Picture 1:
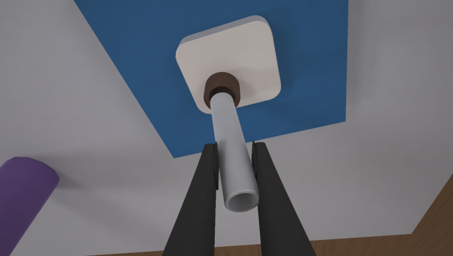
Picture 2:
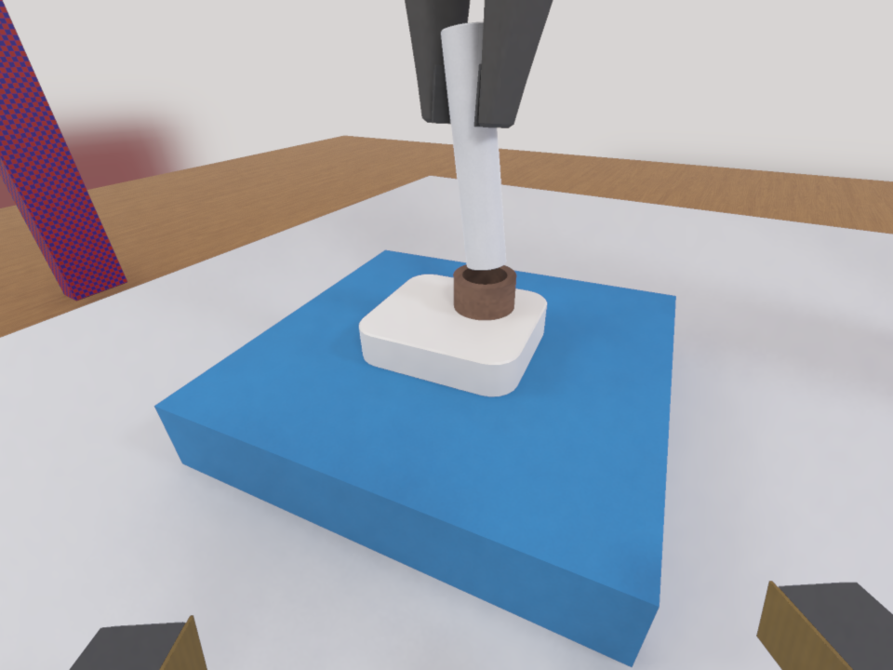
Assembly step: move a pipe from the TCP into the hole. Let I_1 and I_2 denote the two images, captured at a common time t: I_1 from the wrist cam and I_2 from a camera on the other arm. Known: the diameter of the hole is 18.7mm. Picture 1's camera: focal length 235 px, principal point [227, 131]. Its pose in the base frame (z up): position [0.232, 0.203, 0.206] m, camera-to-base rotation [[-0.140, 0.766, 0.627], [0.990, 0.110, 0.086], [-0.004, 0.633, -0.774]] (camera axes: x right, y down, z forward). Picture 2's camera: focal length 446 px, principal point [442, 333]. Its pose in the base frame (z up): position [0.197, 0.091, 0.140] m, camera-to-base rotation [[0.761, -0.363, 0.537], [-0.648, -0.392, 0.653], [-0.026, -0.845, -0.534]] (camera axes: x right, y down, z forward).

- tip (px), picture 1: [221, 102]
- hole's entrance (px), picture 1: [221, 97]
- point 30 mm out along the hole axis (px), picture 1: [220, 123]
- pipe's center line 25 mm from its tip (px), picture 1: [226, 124]
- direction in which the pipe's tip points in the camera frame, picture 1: [-0.13, -0.62, 0.77]
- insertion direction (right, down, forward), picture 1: [0.00, -0.63, 0.77]
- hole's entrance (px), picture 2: [484, 274]
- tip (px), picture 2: [486, 263]
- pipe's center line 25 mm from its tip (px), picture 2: [480, 201]
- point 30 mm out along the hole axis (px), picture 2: [486, 202]
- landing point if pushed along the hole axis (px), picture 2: [486, 273]
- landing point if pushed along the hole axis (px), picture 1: [221, 99]
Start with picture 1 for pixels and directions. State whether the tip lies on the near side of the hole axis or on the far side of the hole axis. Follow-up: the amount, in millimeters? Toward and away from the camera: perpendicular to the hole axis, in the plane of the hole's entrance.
far side, 0.9 mm
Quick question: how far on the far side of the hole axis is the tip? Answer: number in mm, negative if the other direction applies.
0.9
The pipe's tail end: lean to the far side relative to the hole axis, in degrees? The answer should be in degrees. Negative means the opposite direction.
-1
